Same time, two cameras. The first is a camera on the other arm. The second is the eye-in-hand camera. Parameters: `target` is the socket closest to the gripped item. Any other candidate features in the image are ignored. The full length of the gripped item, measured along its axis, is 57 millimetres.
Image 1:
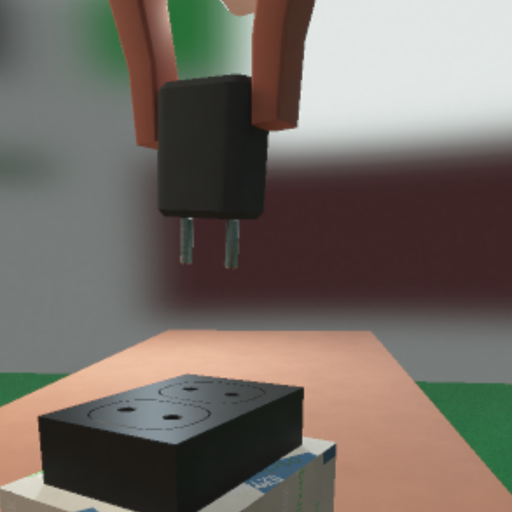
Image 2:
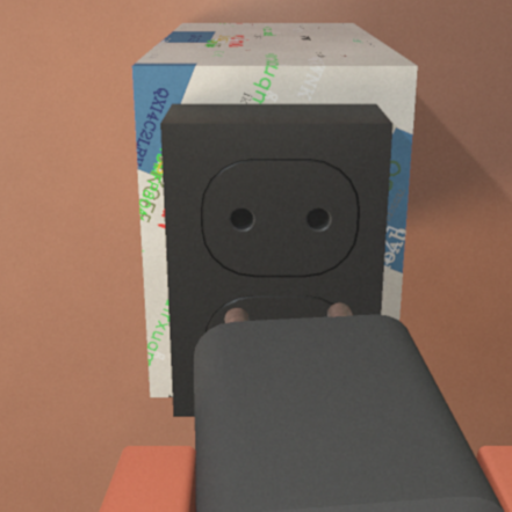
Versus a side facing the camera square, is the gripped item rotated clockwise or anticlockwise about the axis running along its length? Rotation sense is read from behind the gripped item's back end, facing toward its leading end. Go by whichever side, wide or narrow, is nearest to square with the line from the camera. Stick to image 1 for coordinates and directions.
Clockwise
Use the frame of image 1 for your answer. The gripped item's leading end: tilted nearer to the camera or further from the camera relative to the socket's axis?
Further
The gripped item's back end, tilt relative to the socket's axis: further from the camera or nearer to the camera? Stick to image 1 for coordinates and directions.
Nearer
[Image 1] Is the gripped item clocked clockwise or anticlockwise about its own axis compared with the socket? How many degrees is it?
0.0°
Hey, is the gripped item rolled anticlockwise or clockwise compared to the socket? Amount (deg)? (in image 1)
0.0°
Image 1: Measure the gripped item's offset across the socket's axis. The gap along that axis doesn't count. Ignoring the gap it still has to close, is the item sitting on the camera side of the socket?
Yes
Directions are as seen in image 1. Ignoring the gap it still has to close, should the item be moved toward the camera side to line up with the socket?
No
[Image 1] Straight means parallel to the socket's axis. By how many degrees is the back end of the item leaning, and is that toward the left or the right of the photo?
2.7°, toward the right.
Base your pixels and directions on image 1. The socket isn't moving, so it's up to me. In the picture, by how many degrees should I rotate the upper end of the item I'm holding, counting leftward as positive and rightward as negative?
2.7°
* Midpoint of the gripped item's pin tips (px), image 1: (208, 265)
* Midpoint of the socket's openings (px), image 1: (211, 391)
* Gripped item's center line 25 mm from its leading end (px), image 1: (210, 190)
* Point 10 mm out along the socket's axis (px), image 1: (210, 365)
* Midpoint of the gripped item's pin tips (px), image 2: (287, 314)
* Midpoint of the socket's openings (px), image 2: (280, 219)
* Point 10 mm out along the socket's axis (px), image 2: (281, 234)
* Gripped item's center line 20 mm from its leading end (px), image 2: (305, 382)
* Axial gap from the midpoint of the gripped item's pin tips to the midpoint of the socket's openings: 46 mm
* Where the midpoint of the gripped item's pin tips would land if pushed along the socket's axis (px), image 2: (280, 223)
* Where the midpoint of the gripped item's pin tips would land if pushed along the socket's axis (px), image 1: (209, 392)
